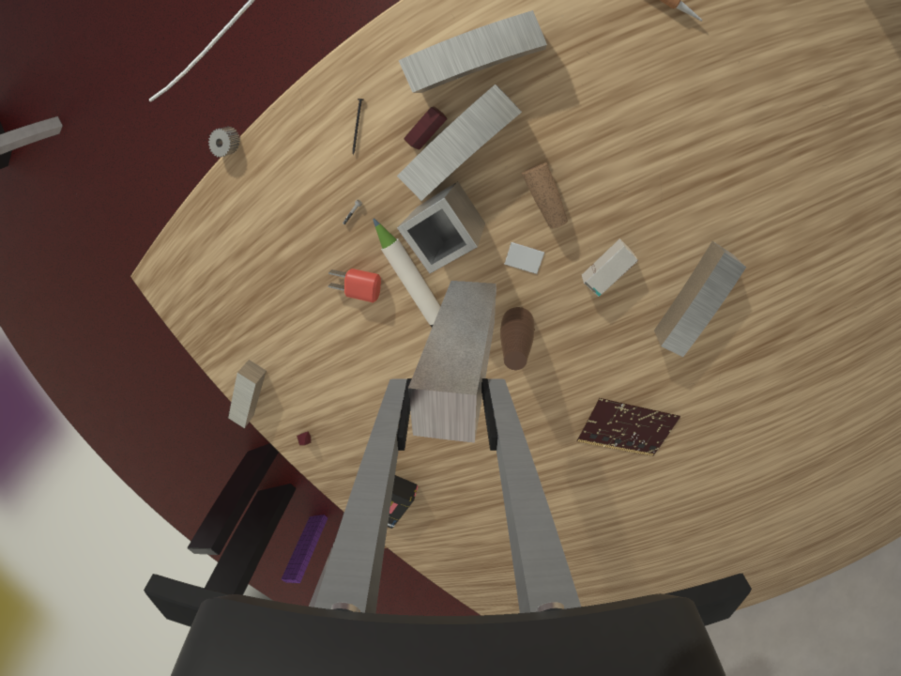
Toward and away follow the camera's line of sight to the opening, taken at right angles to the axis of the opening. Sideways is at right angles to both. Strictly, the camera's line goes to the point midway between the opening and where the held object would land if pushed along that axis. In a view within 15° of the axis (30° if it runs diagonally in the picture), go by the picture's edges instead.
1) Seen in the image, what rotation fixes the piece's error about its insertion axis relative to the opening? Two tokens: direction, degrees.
anticlockwise 33

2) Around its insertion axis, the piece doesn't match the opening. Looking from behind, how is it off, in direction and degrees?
Clockwise by 33°

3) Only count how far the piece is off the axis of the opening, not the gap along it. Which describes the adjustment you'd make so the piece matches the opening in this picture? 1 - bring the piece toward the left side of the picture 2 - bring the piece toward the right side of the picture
1

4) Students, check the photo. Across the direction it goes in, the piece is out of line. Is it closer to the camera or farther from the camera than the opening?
Farther

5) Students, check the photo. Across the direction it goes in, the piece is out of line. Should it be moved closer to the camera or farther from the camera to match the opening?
Closer
